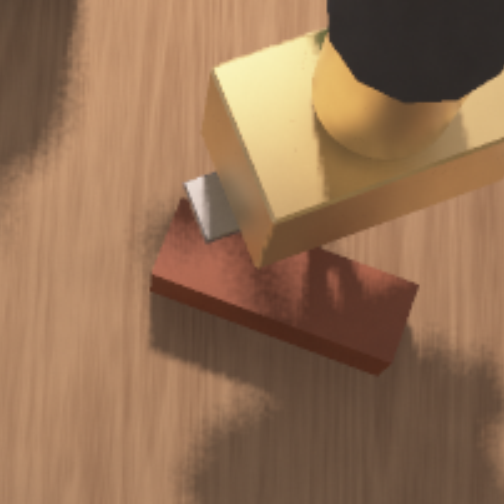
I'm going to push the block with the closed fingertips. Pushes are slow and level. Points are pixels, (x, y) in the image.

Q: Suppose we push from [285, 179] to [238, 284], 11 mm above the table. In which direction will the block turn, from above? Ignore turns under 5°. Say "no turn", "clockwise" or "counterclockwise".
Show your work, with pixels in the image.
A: In the image, it goes mostly down.
The center of mass is at [280, 288].
The push's line passes left of the center of mass.
Pushing down, left of the center of mass, turns it counterclockwise.
Answer: counterclockwise
